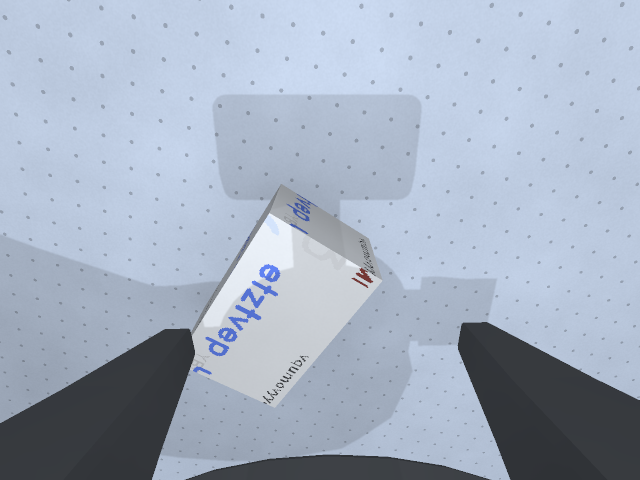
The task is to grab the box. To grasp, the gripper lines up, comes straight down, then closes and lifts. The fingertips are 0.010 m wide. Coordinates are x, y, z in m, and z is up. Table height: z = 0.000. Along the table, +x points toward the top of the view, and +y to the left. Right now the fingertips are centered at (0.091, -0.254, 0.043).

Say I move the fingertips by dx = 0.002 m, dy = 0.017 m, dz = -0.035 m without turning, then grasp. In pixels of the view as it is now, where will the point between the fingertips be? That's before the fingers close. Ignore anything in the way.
(279, 273)

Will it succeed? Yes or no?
Yes
